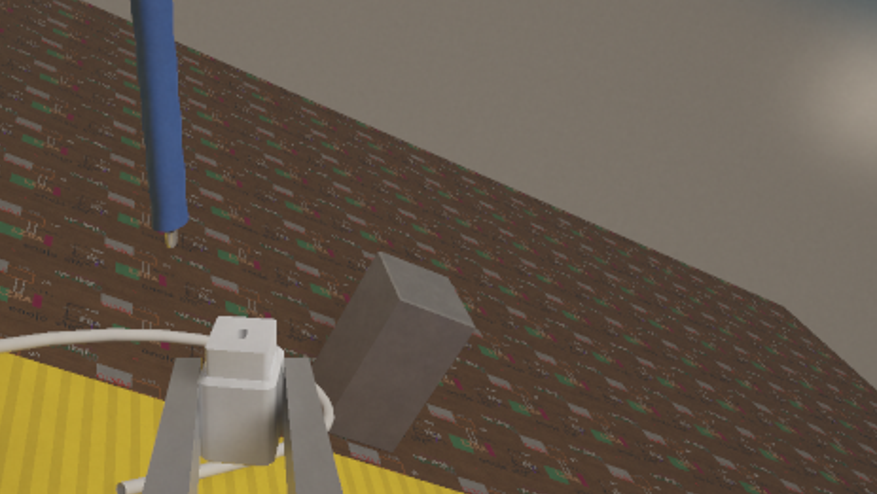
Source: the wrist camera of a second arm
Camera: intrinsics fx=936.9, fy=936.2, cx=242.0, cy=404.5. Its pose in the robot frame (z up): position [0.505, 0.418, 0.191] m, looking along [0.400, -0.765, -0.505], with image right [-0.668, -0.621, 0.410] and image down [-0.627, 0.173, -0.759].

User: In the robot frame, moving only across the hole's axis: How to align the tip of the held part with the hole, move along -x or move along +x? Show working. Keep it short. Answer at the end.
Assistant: Move right ≈ 12.3 mm, along [-0.64, -0.65, 0.41]
Move to the far side ≈ -12.3 mm, along [0.70, -0.71, -0.04]
x: 12.3 × -0.64 + -12.3 × 0.7 = -16.5 mm
=> -x

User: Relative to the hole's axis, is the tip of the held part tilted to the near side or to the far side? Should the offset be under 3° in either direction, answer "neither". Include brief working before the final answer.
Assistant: If it were straight, the held part would be seen about 68° from end-on
It's seen about 67° from end-on
Its tail end leans 68 - 67 = 1° to the near side, so its tip points to the far side
=> neither

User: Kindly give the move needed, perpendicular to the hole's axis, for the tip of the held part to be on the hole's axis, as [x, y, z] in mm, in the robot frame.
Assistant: [-16.4, 0.7, 5.6]

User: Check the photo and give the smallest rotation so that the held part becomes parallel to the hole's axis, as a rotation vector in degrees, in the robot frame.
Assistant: [2, -1, 0]

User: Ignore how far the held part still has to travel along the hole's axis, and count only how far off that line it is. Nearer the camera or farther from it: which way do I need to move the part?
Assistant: Nearer the camera.

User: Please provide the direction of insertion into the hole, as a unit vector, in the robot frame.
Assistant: [-0.32, -0.26, -0.91]

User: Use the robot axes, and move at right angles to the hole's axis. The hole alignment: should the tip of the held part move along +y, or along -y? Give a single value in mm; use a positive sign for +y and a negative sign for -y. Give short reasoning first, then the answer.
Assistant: Move right ≈ 12.3 mm, along [-0.64, -0.65, 0.41]
Move to the far side ≈ -12.3 mm, along [0.70, -0.71, -0.04]
y: 12.3 × -0.65 + -12.3 × -0.71 = 0.7 mm
=> 0.7

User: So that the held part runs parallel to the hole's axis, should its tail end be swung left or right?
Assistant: Right

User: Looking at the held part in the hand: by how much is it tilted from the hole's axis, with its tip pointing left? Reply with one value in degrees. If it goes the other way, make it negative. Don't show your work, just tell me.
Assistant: -2

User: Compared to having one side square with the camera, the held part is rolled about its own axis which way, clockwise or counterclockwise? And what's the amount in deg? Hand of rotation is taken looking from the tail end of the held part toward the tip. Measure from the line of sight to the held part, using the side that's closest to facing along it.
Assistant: Unclear from this view: probably between 59° clockwise and 12° clockwise. A closer look or another angle would help.

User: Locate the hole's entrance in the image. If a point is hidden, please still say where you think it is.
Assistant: x=241, y=333

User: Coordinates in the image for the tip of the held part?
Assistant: x=172, y=245

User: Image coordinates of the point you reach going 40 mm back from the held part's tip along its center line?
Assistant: x=152, y=14

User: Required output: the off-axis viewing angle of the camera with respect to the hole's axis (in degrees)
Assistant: 62°

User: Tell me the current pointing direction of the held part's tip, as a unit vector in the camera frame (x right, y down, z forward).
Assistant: [0.04, 0.84, 0.54]

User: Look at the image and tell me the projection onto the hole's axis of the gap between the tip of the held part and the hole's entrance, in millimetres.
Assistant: 12.3 mm

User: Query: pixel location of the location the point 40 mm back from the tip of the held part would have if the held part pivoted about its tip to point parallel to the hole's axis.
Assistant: x=160, y=14

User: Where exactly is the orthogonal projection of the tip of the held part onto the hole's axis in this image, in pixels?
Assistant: x=241, y=271

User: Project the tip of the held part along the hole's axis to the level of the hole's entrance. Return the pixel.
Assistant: x=175, y=305
